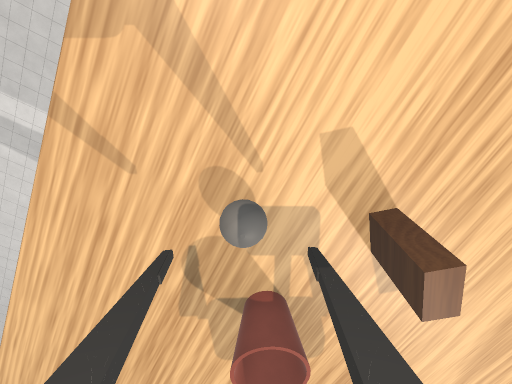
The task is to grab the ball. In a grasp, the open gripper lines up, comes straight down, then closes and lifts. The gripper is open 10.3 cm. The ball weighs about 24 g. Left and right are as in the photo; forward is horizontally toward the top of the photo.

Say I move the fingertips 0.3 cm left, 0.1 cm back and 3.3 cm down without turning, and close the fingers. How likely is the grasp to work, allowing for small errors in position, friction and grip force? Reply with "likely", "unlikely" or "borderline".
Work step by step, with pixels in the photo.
Open fingertips: (179, 231) and (296, 229)
Their height above the table: 2.3 cm
Way in: clear.
The fingers overlap it by 1.9 cm from their tips.
Width at the pads: 4.1 cm
Once gripped, the pads press on it about 15° from head-on.
Weight: about 24 g
Center of mass: (243, 223), 0.6 cm horizontally from the middle of where it's gripped
The pads can hold that.
Answer: likely
